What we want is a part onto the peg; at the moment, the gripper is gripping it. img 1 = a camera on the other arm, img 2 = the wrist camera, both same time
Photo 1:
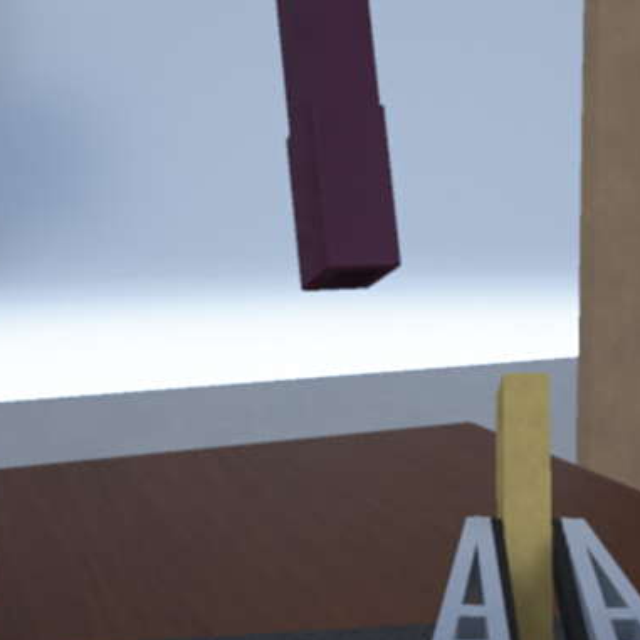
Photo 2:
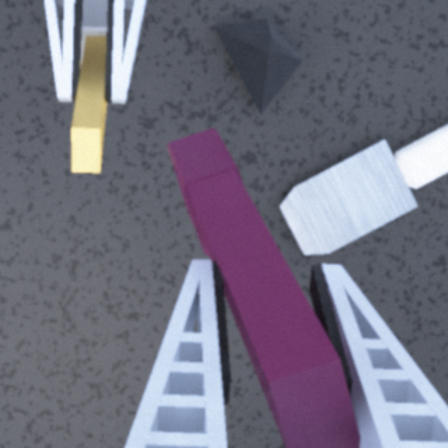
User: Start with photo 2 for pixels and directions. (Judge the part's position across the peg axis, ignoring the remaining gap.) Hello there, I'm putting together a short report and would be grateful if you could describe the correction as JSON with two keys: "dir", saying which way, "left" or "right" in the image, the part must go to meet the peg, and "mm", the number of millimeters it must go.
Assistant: {"dir": "left", "mm": 22.9}
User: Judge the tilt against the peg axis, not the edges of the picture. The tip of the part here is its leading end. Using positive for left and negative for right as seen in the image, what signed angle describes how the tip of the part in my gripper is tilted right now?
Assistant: 7°
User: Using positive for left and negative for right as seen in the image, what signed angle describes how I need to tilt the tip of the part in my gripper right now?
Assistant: -7°
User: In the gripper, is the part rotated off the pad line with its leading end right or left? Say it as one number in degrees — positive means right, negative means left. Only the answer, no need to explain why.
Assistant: -8
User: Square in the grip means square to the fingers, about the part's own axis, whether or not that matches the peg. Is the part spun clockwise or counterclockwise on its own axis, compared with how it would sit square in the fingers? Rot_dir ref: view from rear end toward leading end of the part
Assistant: counterclockwise
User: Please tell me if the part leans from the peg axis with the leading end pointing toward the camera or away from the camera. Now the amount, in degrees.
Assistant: 11° away
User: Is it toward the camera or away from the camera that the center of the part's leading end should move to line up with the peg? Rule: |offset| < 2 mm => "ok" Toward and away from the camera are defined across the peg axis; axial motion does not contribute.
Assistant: away
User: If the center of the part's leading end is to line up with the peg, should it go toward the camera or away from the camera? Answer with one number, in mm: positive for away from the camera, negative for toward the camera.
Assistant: +4.4
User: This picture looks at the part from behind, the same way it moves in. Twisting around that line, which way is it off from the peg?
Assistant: Counterclockwise.
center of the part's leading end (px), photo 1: (349, 279)
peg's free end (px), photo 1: (521, 384)
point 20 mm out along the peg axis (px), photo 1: (520, 243)
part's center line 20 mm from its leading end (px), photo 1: (334, 130)
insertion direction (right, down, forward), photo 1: [-0.02, 0.97, -0.26]
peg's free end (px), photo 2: (86, 150)
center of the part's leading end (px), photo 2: (200, 168)
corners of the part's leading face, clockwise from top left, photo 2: (165, 142), (215, 126), (234, 193), (186, 209)
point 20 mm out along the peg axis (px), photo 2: (79, 205)
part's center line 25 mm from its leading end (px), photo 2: (226, 222)
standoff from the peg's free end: 12.6 mm
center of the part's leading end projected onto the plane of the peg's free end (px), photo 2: (198, 135)
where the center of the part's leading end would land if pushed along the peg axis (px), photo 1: (346, 371)
